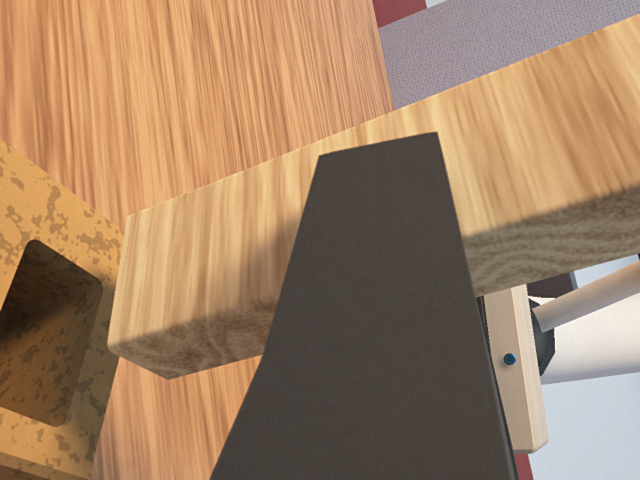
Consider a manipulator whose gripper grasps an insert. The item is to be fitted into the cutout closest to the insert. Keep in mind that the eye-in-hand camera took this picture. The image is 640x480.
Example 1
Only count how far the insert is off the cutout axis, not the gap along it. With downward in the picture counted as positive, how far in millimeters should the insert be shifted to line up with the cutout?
+1 mm
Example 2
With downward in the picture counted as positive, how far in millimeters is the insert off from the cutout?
-1 mm
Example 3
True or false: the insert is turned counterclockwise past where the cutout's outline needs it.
True
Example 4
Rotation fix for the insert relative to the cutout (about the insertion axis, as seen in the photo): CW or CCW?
CW
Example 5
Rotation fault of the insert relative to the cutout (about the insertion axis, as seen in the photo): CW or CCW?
CCW
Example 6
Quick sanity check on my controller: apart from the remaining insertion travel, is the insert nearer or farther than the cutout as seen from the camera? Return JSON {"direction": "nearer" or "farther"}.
{"direction": "farther"}
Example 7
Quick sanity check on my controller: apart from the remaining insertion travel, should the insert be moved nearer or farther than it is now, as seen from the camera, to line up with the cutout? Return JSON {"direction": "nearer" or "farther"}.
{"direction": "nearer"}
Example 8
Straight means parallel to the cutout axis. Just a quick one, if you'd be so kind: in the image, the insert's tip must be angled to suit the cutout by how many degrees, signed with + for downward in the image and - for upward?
-3.3°
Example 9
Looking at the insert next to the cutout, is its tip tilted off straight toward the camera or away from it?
Its tip is tilted off toward the camera.
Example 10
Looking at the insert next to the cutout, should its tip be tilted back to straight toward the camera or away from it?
Its tip should be tilted back away from the camera.
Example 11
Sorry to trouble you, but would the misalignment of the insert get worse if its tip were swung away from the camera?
No
